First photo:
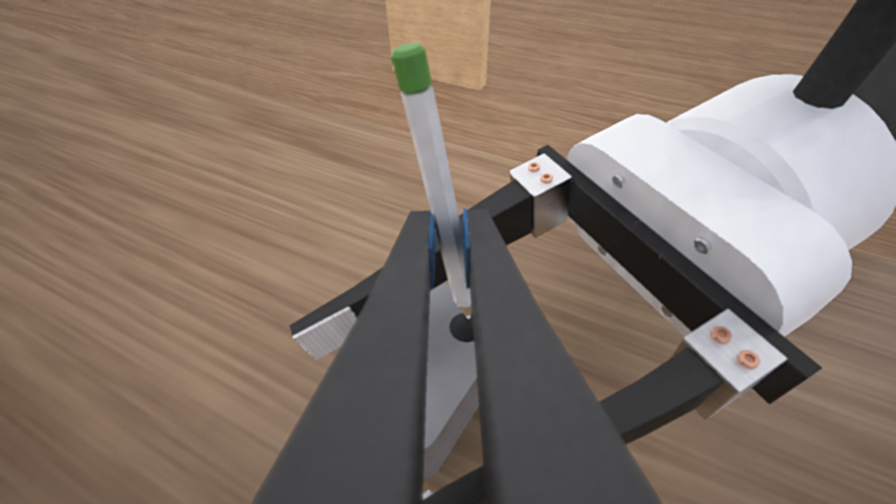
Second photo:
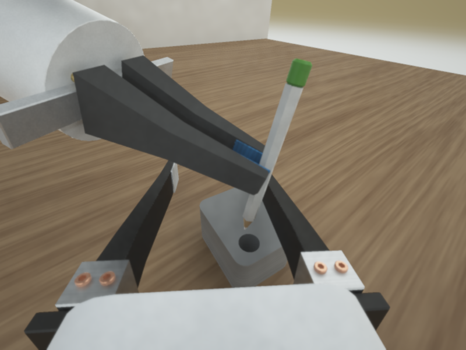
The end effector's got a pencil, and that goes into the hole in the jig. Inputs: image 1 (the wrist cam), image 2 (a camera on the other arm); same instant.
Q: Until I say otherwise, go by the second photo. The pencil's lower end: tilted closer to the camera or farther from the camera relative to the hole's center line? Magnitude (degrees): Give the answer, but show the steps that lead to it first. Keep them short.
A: Lower end at (244, 229)
50 mm back along its center line: (268, 159)
If it were straight, that would be at (252, 163)
The difference has a component of 7.4 px farther from the camera
At about 1.16 px/mm, that's 7.4 / 1.16 = 6.4 mm
Its back end leans asin(6.4 / 50) = 7° that way, so its lower end points closer to the camera
Final answer: 7° closer

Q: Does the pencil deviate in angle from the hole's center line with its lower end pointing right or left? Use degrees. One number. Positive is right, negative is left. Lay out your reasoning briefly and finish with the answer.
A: Lower end at (244, 229)
50 mm back along its center line: (268, 159)
If it were straight, that would be at (252, 163)
The difference has a component of 16.4 px right
At about 2.06 px/mm, that's 16.4 / 2.06 = 8.0 mm
Its back end leans asin(8.0 / 50) = 9° that way, so its lower end points left
Final answer: -9
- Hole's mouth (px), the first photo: (466, 326)
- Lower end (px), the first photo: (468, 318)
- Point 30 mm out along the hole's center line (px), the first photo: (468, 281)
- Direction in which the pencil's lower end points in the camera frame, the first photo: [0.18, 0.74, 0.65]
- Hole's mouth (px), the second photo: (249, 242)
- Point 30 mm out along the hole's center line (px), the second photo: (253, 211)
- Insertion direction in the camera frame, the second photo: [-0.04, 0.78, 0.62]
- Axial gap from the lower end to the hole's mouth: 12.4 mm
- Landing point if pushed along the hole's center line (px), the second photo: (243, 241)
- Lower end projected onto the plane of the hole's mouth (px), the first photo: (467, 335)

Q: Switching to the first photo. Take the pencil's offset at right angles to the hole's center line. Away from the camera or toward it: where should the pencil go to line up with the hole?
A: Away from it
